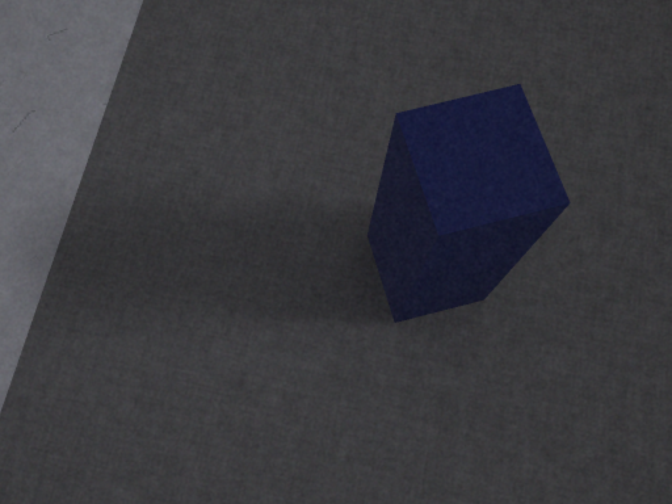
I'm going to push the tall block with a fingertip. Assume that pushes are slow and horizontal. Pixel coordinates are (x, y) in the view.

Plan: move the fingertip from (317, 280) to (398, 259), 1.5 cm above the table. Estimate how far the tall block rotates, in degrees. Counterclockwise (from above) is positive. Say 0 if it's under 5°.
0
